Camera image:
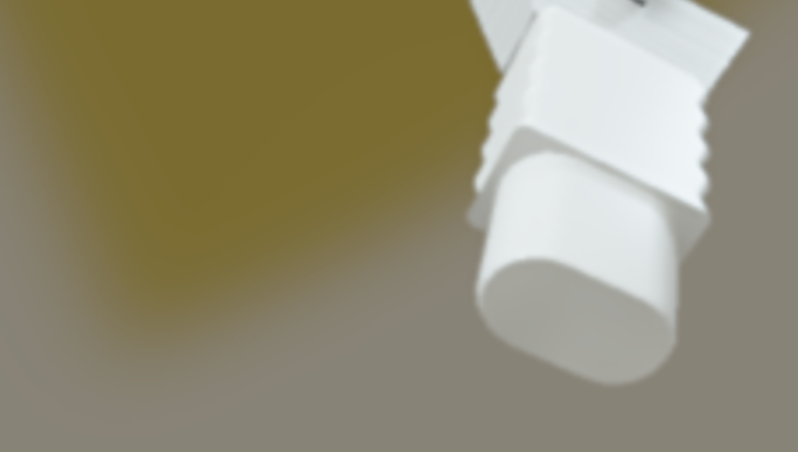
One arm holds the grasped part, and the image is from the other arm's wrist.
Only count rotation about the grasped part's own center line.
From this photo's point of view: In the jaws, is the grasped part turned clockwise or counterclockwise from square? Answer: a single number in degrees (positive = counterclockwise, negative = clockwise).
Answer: +6
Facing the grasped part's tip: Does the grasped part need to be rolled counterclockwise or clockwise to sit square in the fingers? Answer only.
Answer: clockwise
